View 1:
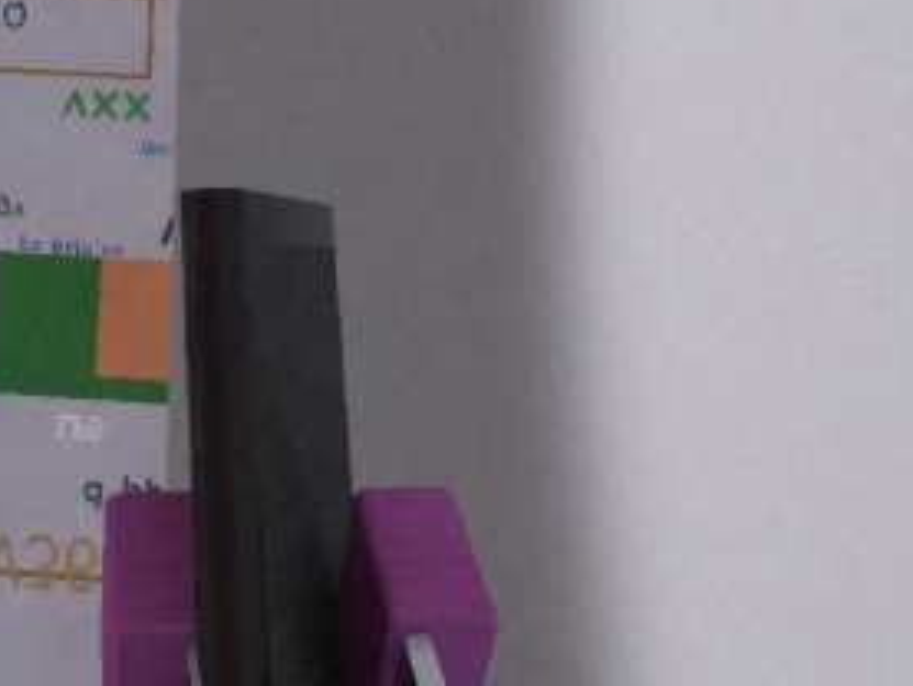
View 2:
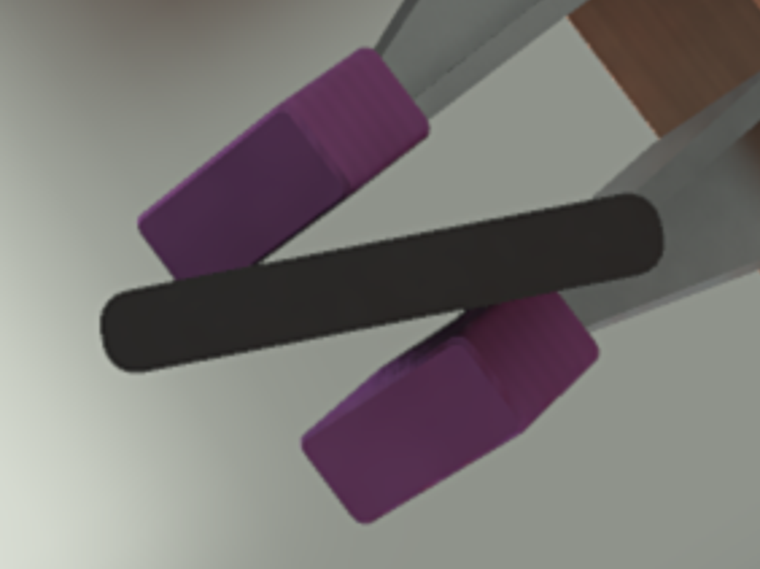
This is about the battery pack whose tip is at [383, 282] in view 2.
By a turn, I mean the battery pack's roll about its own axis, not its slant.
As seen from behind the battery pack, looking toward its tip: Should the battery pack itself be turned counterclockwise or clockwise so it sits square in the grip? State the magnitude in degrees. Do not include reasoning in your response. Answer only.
Clockwise, 26°
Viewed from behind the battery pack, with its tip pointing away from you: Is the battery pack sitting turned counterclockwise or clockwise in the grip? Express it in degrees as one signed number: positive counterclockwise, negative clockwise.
26
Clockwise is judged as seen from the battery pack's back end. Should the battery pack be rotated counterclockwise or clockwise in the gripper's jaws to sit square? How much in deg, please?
Clockwise, 26°
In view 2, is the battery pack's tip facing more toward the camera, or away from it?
Toward
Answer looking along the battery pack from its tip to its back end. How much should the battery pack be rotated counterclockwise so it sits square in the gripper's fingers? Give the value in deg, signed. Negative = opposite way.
26
